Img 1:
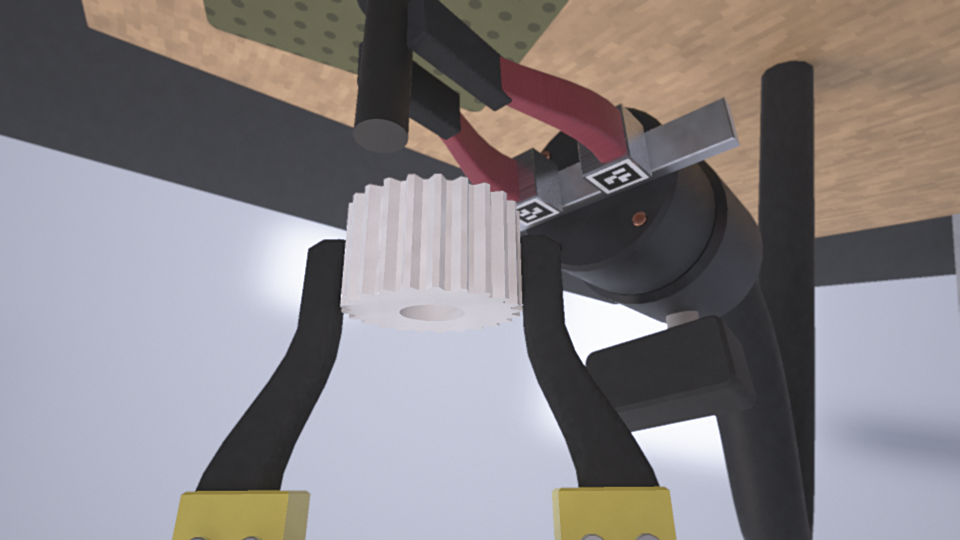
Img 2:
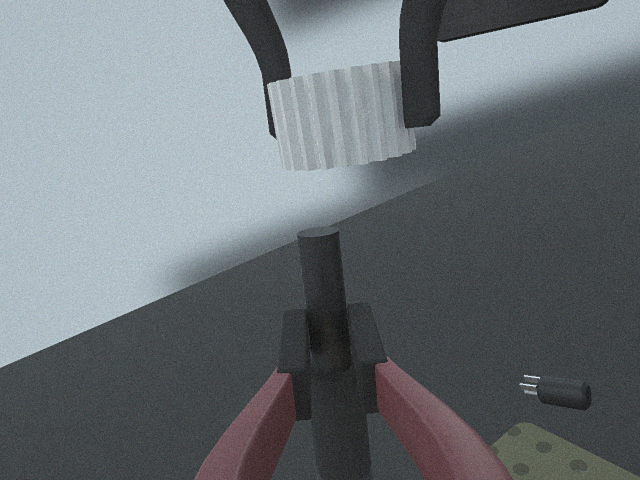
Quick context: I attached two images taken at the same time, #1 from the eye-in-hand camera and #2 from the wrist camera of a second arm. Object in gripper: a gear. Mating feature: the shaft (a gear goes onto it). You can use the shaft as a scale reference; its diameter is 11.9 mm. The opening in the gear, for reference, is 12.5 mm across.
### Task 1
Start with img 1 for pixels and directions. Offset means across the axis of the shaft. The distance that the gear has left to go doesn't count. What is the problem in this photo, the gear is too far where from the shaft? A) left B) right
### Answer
B

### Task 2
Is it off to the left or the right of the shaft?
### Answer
right

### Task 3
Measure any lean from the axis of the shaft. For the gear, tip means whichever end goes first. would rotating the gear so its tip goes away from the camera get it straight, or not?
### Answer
yes

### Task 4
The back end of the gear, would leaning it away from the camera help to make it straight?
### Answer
No

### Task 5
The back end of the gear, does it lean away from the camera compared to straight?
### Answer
Yes

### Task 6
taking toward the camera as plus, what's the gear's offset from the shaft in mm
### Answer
+3 mm

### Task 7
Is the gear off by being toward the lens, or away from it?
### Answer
Toward the lens, 3 mm.

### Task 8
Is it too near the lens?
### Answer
Yes
